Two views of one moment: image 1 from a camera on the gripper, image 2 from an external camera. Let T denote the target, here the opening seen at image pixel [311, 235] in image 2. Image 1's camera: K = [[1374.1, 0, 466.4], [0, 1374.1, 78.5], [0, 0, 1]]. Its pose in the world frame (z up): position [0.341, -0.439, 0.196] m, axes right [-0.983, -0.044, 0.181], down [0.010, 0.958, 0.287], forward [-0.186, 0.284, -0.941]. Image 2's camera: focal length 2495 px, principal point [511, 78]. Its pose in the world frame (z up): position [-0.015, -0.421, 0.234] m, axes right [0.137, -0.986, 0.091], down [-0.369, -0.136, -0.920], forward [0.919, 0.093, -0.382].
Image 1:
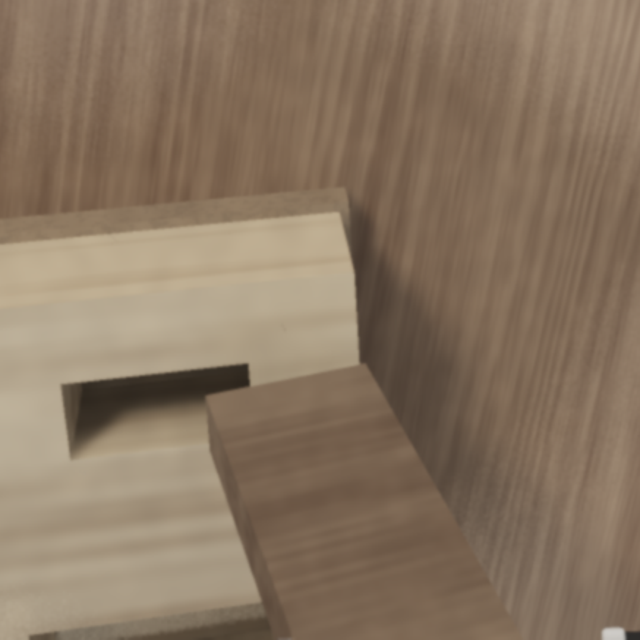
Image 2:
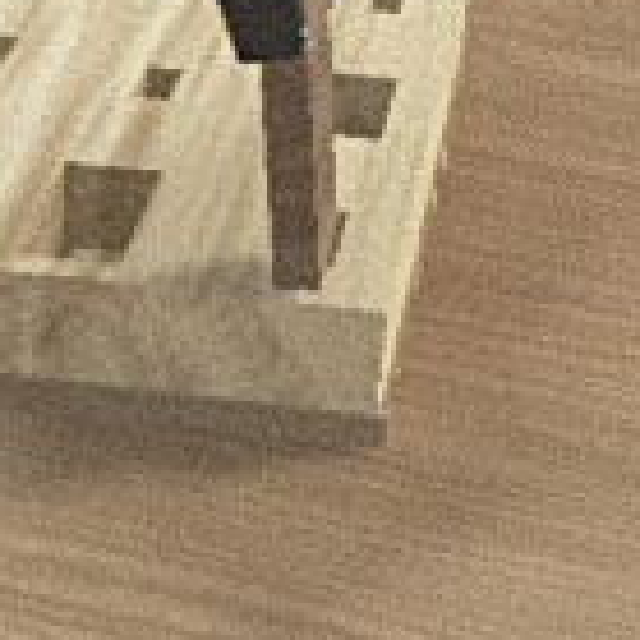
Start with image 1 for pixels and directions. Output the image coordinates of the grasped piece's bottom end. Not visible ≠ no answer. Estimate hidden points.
[288, 406]

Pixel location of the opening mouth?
[159, 411]

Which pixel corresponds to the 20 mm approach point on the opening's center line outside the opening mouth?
[153, 512]

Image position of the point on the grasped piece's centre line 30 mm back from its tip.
[365, 576]

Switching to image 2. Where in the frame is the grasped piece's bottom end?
[306, 254]

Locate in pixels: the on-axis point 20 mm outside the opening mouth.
[318, 124]

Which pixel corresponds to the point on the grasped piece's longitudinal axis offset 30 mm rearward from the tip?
[298, 95]

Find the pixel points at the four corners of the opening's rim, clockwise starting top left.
[290, 205], [349, 211], [332, 268], [271, 261]

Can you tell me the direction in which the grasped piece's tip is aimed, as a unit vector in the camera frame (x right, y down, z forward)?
[0.00, 0.84, 0.54]

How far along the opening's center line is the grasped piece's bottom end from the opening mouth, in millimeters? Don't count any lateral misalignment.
4.0 mm

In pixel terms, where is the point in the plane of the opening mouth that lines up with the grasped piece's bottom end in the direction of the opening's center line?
[304, 277]

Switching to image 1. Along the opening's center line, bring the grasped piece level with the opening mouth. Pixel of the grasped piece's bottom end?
[286, 389]

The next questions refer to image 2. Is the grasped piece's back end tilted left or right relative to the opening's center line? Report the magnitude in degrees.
left, 5°

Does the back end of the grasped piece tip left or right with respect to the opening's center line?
left

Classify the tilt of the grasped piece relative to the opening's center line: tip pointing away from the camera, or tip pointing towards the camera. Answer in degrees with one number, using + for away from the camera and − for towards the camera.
+10

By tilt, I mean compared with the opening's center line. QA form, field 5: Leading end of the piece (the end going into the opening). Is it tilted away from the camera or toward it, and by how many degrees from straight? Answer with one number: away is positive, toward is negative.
10°

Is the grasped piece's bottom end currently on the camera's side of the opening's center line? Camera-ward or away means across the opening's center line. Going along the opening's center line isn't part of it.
yes

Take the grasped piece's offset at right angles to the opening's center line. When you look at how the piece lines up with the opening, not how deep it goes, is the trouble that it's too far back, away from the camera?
No

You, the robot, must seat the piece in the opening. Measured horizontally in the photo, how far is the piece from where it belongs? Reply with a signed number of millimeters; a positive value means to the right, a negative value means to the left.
-0.6 mm

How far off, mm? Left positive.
0.6 mm

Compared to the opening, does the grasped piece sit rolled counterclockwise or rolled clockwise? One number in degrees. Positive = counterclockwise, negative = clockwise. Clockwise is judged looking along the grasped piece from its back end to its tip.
-1

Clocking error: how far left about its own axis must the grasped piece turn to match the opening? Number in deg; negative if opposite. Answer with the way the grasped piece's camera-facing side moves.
-1
